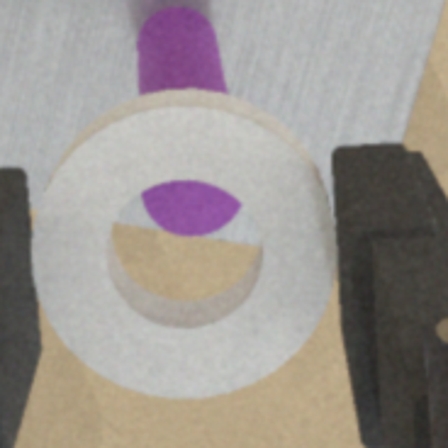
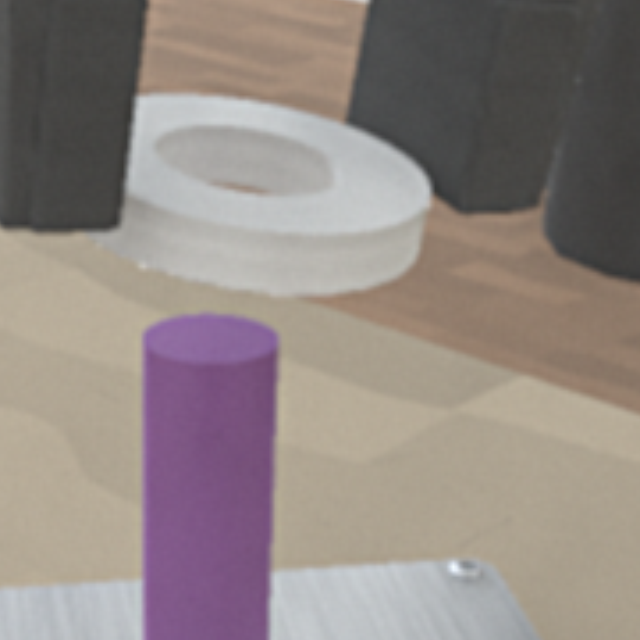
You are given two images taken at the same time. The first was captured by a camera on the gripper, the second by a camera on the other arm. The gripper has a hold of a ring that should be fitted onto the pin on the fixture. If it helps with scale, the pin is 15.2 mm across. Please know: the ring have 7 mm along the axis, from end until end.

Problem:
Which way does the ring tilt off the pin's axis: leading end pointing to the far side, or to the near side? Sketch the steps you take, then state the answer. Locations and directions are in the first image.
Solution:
Leading end at x=186, y=230
10 mm back along its center line: x=183, y=268
If it were straight, that would be at x=191, y=277
The difference has a component of 8.8 px to the near side
At about 7.21 px/mm, that's 8.8 / 7.21 = 1.2 mm
Its tail end leans asin(1.2 / 10) = 7° that way, so its leading end points to the far side
Answer: far side

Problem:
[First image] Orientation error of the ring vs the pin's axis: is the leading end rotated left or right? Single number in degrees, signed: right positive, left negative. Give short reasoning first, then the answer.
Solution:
Leading end at x=186, y=230
10 mm back along its center line: x=183, y=268
If it were straight, that would be at x=191, y=277
The difference has a component of 6.8 px left
At about 8.19 px/mm, that's 6.8 / 8.19 = 0.8 mm
Its tail end leans asin(0.8 / 10) = 5° that way, so its leading end points right
Answer: 5

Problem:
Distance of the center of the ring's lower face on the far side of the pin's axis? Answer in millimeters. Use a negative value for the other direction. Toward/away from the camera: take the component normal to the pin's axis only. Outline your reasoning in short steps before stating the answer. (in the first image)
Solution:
The first image: leading end at x=186, y=230, pin at x=194, y=189
The second image: leading end at x=238, y=218, pin at x=210, y=337
Let g be the gap along the axis, d the offset away from the first image's camera, and s the offset to the right in the first image
s ≈ -1.6 mm
In the first image it looks 4.8 mm out along the axis: 0.52 g + 0.85 d + 0.01 s = 4.8
In the second image it looks 12.5 mm out along the axis: 0.93 g + 0.31 d - 0.17 s = 12.5
Solving: g = 14.1 mm, d = -3.0 mm
Answer: -3.0

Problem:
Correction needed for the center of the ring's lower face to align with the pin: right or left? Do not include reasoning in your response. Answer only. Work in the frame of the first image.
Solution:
right
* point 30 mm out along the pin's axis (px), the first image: x=210, y=327
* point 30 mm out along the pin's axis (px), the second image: x=214, y=60
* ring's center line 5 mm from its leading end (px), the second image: x=246, y=173
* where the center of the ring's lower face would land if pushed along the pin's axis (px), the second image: x=236, y=343
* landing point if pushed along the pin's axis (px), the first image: x=180, y=173

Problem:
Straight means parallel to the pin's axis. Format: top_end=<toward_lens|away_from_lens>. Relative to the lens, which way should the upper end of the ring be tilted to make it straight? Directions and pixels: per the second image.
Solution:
top_end=away_from_lens

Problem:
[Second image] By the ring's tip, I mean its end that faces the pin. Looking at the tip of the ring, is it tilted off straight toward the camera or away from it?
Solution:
Away
